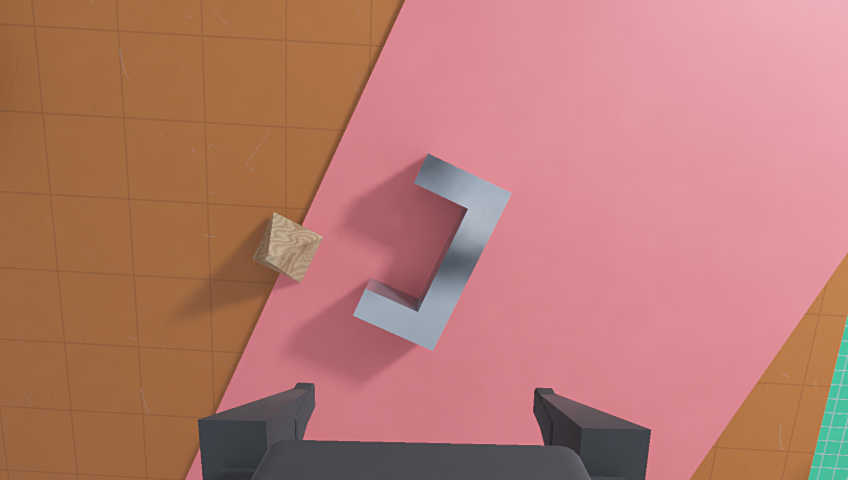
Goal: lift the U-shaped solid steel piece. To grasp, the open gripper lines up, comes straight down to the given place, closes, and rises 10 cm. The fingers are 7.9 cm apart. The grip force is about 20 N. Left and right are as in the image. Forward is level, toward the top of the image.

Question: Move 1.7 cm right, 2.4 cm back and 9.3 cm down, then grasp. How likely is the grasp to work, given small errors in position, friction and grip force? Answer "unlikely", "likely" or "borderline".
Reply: unlikely

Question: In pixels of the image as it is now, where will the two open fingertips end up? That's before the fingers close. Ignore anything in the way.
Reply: (387, 349) and (522, 352)

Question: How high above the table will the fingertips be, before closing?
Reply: 0.9 cm
